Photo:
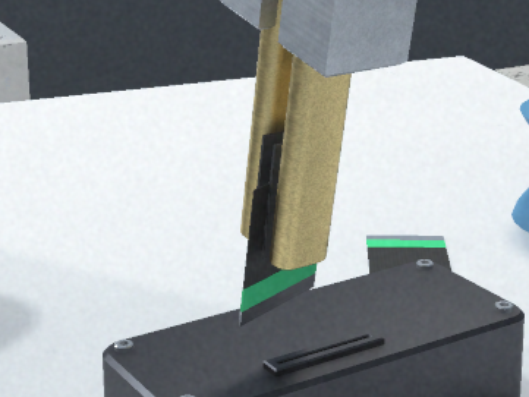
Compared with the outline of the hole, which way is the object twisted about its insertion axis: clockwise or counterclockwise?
It's twisted counterclockwise.
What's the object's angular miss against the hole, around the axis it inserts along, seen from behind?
16 degrees counterclockwise
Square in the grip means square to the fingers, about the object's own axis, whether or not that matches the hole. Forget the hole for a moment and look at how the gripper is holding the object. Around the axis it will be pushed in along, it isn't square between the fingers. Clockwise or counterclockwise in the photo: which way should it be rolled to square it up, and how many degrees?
clockwise, 16 degrees
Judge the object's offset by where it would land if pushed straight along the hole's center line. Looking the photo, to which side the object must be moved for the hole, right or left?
Right
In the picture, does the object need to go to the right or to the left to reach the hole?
It needs to go to the right.
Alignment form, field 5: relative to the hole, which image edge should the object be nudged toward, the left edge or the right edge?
Right edge
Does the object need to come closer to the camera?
Yes.
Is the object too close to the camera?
No.
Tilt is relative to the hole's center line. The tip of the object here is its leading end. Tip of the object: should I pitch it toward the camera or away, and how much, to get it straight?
Toward, 9°
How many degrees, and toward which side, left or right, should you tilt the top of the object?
6 degrees, left
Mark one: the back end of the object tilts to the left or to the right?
right
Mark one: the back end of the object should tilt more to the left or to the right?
left
